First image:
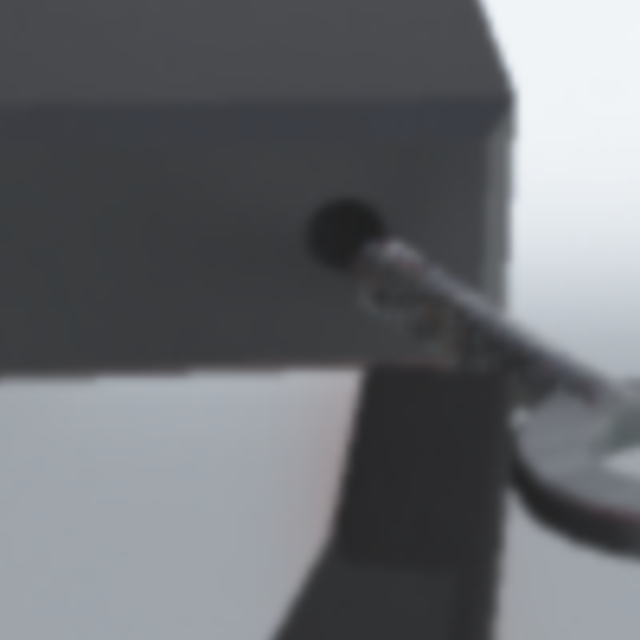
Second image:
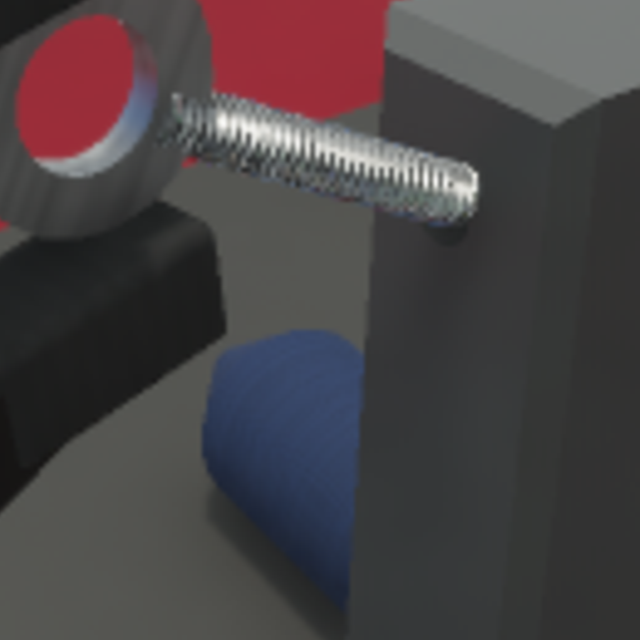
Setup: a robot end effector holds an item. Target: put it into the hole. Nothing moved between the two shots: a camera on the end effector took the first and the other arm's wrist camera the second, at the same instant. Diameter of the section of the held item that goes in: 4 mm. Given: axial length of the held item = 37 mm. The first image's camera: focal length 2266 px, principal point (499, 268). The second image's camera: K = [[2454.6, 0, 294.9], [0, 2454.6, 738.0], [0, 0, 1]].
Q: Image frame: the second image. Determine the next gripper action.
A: Tilt the item's back end 24° down in the image and 8° away from the camera, pivoting on its tip. Move the item 2.7 mm away from the camera. Then guide it straight in.
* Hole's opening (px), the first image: (345, 235)
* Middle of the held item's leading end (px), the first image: (377, 272)
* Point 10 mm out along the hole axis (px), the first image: (360, 319)
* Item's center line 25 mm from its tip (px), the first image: (626, 434)
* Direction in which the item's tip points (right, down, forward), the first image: [-0.54, -0.32, 0.78]
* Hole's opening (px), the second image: (441, 208)
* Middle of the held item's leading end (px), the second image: (457, 196)
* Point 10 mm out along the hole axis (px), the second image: (320, 251)
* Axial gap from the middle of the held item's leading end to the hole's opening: 0.9 mm
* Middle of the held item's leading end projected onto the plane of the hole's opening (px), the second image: (467, 192)
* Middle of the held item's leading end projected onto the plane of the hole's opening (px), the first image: (375, 265)
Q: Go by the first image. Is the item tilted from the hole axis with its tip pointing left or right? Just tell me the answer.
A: Left
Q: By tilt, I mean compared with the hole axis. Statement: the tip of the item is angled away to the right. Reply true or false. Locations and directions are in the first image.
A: false
